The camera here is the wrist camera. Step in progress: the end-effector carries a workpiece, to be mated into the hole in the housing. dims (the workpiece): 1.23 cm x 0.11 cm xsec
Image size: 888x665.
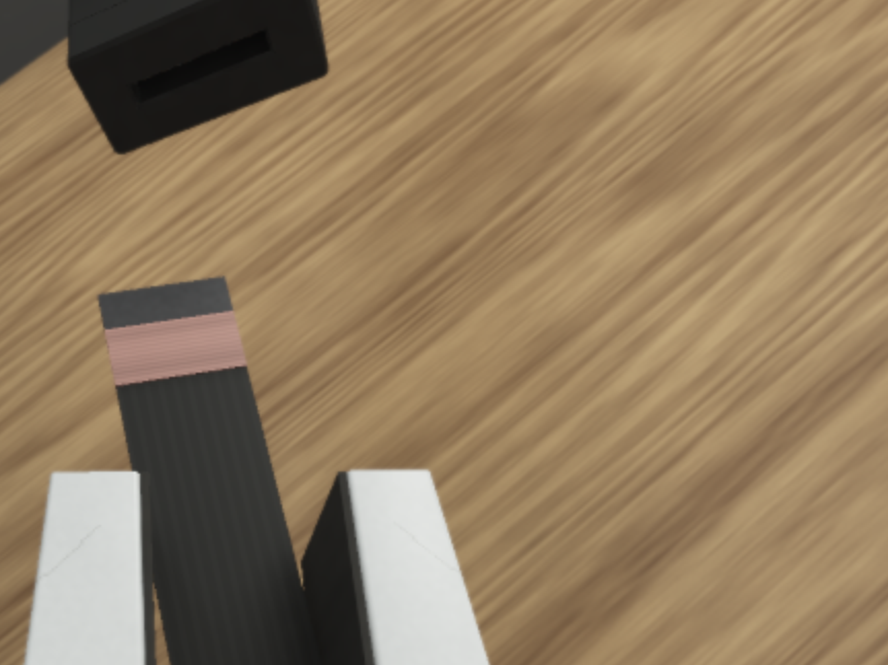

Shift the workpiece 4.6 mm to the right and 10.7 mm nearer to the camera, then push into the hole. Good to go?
Not yet. Tilt the workpiece's back end 8.8 degrees to the left and 7.2 degrees nearer to the camera, pivoting on its tip. Twist it 22.9 degrees anticlockwise, as seen from its back end. Then make that move, and slide it straight in.

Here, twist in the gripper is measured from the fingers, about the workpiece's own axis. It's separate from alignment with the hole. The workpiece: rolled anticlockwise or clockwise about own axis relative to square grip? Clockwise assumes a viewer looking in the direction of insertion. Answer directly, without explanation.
Anticlockwise

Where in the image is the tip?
(161, 288)

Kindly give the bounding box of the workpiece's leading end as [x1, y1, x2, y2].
[97, 276, 224, 301]

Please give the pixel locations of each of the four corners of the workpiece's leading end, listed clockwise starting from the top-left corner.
(97, 294), (224, 276), (223, 283), (98, 301)

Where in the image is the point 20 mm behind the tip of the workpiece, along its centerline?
(203, 475)

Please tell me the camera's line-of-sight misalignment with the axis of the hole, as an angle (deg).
34.3

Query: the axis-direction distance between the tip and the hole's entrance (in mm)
15.9

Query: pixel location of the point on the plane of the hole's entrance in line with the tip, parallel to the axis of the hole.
(157, 172)

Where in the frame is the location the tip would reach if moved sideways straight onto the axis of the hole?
(207, 193)
